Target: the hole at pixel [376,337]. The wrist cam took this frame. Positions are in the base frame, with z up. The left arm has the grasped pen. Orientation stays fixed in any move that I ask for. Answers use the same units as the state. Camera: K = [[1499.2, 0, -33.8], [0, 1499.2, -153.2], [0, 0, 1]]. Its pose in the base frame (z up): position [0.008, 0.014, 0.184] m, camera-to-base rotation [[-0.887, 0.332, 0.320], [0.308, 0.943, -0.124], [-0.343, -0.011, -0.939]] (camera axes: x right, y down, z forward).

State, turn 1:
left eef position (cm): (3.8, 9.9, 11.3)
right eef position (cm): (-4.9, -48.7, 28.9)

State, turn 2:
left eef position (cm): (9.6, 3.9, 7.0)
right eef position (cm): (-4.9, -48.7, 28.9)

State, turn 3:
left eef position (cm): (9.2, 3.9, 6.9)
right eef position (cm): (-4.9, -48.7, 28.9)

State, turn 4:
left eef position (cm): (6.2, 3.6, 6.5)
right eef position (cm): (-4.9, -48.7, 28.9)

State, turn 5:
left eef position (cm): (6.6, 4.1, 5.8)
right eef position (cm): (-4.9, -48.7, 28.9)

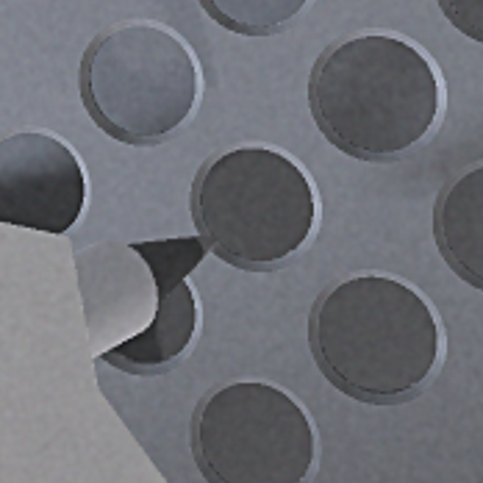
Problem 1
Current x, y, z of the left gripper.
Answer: (6.6, 4.1, 5.8)
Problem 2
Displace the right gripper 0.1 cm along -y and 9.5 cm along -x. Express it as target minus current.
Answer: (-9.5, -0.1, 0.0)
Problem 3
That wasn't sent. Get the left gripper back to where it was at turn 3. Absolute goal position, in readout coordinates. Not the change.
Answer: (9.2, 3.9, 6.9)
